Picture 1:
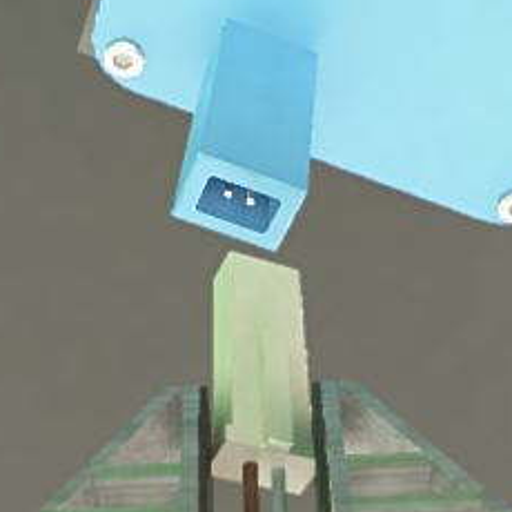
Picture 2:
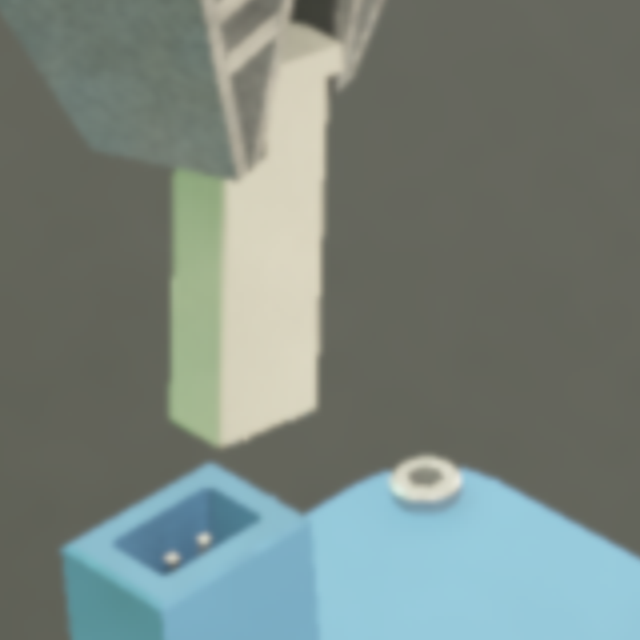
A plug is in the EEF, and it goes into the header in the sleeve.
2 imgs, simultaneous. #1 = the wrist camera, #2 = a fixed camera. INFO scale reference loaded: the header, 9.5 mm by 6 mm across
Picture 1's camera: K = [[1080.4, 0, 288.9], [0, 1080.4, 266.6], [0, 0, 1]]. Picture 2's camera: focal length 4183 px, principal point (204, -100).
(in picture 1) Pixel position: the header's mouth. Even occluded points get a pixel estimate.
(238, 205)

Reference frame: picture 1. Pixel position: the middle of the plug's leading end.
(256, 274)

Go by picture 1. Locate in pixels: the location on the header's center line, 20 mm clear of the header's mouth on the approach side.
(220, 319)

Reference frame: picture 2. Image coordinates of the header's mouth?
(186, 530)

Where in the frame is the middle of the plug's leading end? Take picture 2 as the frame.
(242, 415)

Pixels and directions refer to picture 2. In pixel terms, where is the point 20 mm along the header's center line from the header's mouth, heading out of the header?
(165, 286)

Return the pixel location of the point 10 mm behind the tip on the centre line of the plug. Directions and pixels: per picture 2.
(246, 286)

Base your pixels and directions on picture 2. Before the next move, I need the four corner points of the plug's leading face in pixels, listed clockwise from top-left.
(166, 419), (265, 379), (318, 410), (219, 451)

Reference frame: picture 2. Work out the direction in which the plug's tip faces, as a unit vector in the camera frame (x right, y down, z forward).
[-0.02, 0.92, 0.38]

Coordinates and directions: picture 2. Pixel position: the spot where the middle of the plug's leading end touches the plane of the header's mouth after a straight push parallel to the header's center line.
(250, 518)

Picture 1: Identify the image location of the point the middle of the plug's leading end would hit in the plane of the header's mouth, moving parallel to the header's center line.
(262, 228)

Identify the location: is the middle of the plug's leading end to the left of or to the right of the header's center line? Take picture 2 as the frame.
right

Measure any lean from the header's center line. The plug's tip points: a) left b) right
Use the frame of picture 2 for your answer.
a

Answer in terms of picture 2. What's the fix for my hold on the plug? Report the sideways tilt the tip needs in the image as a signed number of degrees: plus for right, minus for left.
5°

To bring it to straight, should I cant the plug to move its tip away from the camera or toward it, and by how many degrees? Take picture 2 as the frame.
Tip away from the camera, 4°

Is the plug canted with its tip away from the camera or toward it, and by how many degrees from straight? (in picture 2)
Tip toward the camera, 4°

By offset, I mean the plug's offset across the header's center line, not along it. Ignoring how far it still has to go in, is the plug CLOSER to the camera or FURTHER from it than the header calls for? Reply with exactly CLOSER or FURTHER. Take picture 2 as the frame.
FURTHER

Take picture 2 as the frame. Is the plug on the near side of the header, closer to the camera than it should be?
No

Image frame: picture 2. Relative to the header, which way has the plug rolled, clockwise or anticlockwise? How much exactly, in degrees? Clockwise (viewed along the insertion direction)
2° clockwise

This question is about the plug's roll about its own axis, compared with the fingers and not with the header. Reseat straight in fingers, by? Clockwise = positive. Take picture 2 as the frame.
-24°

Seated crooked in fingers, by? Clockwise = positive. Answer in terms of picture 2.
+24°
